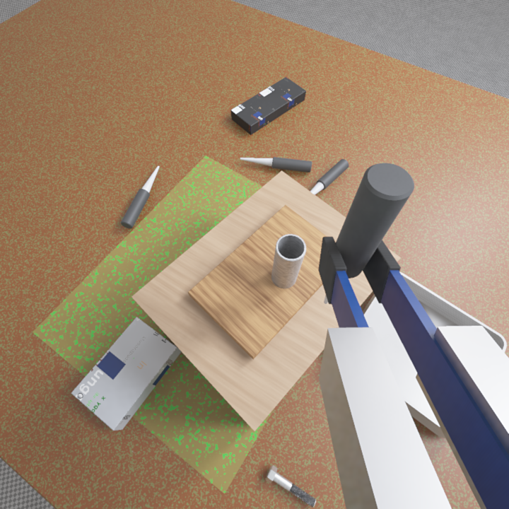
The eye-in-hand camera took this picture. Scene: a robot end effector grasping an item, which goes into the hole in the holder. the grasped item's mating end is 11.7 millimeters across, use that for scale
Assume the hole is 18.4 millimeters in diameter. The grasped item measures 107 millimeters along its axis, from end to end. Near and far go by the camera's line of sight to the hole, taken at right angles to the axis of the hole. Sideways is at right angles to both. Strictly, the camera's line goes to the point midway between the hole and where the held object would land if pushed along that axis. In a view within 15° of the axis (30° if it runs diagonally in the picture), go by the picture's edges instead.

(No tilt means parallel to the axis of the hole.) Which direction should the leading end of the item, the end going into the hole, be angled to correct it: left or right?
left
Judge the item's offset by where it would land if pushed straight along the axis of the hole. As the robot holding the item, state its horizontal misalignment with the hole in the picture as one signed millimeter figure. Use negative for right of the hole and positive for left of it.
-33.7 mm
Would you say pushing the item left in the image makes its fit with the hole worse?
No
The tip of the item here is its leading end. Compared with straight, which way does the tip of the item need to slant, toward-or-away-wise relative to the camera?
Away from the camera
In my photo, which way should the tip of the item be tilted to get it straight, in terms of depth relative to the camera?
Away from the camera
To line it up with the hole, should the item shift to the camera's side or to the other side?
the other side
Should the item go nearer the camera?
No
